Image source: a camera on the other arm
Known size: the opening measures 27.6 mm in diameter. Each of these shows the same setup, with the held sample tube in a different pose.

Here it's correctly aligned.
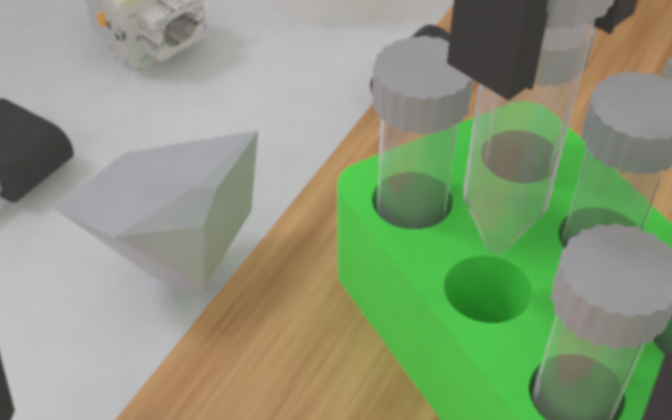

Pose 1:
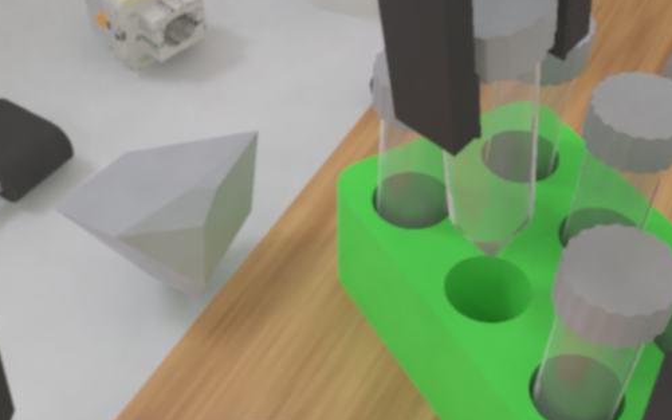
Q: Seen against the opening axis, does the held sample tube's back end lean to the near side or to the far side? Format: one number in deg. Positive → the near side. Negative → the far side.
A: 10

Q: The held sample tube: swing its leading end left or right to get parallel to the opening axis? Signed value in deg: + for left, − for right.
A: 7
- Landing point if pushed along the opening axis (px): (485, 283)
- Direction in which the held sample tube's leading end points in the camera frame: [0.16, 0.48, 0.86]

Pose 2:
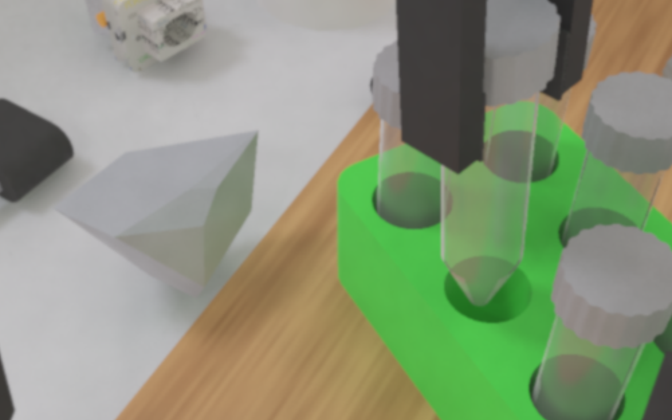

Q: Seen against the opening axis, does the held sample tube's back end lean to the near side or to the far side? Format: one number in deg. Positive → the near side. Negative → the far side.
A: 0

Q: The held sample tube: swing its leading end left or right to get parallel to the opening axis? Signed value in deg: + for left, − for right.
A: 5
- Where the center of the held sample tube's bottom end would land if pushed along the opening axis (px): (479, 300)
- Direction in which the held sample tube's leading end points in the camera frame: [0.09, 0.62, 0.78]

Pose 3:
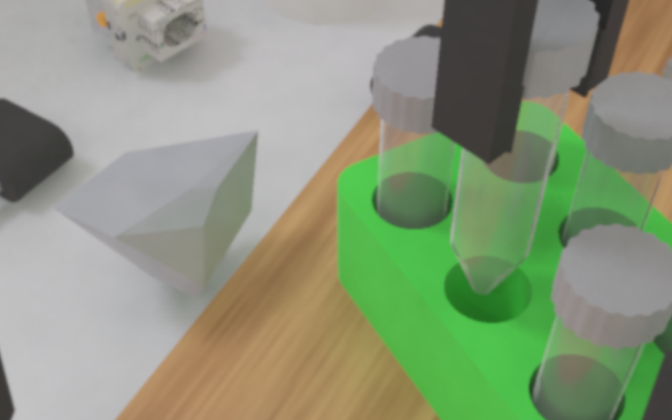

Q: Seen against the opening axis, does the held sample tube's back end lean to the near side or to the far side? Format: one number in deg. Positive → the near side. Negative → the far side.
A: 0

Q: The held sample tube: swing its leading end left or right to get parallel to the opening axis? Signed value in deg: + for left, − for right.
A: 0
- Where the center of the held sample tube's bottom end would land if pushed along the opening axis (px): (481, 288)
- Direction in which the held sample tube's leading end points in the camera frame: [0.01, 0.60, 0.80]

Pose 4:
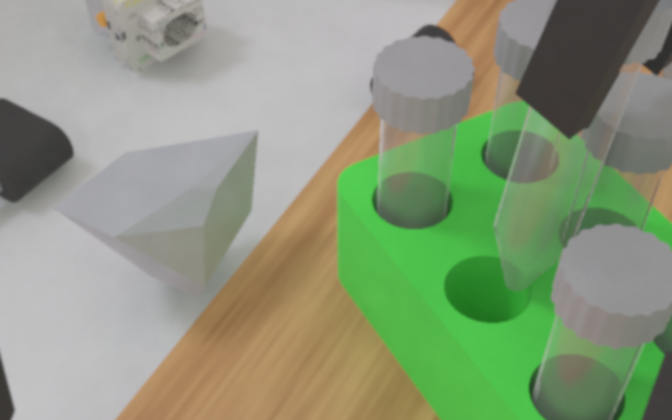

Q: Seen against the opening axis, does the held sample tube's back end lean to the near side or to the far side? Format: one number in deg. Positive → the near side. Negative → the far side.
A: -9

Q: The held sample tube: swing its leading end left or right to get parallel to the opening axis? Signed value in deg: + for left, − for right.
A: -5
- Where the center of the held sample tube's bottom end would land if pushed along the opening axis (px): (514, 286)
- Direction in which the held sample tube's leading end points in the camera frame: [-0.12, 0.70, 0.71]

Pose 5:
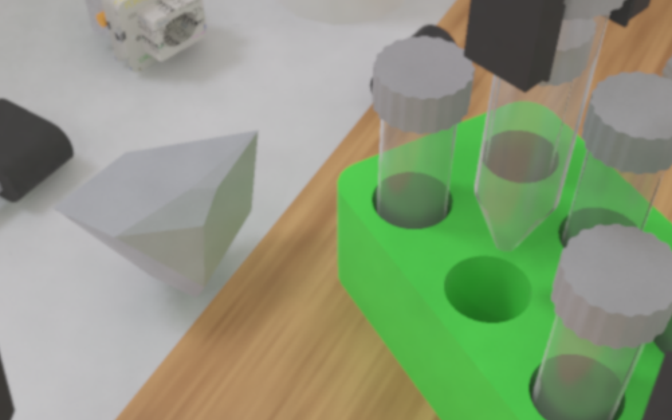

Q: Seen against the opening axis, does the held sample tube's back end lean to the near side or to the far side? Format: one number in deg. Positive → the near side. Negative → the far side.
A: -1

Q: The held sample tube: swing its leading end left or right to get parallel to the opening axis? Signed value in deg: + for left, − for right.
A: 0
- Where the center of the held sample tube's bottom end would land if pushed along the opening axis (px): (496, 286)
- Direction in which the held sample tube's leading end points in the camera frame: [-0.01, 0.62, 0.78]

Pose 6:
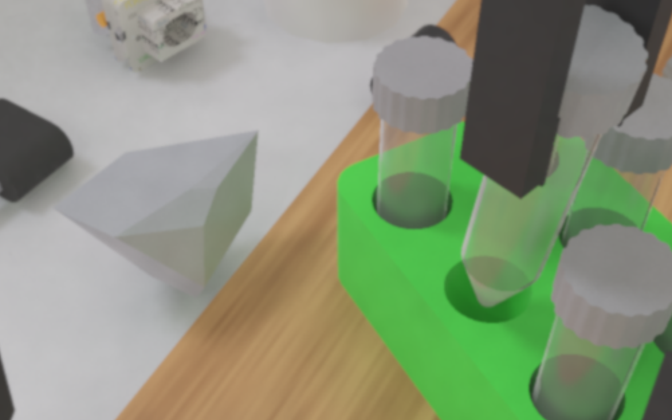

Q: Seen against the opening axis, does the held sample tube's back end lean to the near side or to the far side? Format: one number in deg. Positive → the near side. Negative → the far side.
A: 4

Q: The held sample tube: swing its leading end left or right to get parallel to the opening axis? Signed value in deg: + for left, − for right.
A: -5
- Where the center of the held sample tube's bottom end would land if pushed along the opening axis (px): (485, 306)
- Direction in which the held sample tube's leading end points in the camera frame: [-0.06, 0.53, 0.85]

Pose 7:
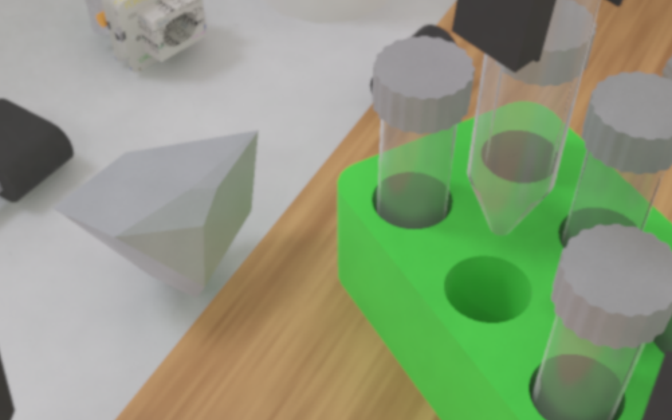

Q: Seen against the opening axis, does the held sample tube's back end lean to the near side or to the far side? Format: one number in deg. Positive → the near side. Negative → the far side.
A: 0

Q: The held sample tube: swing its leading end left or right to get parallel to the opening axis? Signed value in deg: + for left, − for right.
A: 0
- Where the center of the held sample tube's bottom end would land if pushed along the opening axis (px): (488, 288)
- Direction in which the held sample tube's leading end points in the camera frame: [0.00, 0.60, 0.80]
